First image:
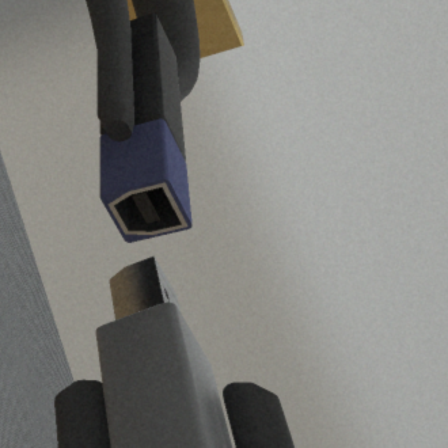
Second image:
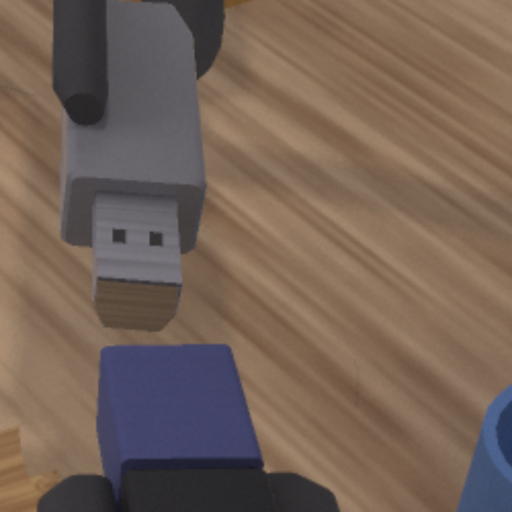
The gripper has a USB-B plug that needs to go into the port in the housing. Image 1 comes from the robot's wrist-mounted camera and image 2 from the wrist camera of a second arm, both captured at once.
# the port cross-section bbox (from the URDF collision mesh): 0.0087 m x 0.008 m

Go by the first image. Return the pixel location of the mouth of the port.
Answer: (146, 212)

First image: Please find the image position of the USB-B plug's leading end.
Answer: (140, 283)

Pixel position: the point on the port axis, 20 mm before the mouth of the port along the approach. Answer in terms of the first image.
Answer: (152, 322)

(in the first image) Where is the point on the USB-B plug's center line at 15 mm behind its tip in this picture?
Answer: (156, 363)

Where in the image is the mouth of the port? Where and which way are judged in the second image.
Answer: (162, 389)

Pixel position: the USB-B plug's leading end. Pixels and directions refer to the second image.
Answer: (135, 307)

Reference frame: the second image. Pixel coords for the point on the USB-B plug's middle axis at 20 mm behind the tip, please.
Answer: (129, 161)

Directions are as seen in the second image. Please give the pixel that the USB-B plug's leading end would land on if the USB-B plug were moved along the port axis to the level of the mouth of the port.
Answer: (156, 402)

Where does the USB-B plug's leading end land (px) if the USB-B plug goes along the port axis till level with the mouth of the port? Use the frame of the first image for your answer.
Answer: (138, 216)

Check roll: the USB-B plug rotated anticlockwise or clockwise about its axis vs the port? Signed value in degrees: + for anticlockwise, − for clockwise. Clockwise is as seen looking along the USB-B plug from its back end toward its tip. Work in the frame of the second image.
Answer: 2

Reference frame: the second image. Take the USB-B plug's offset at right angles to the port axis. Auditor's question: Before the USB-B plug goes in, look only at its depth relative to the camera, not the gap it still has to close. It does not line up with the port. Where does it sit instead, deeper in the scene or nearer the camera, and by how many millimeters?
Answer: Deeper in the scene, 1.3 mm

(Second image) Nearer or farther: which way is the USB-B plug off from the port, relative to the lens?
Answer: Farther

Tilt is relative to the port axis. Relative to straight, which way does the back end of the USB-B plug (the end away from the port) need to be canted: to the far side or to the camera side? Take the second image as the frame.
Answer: Far side

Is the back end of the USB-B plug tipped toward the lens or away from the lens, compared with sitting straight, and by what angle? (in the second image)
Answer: Toward the lens, 7°
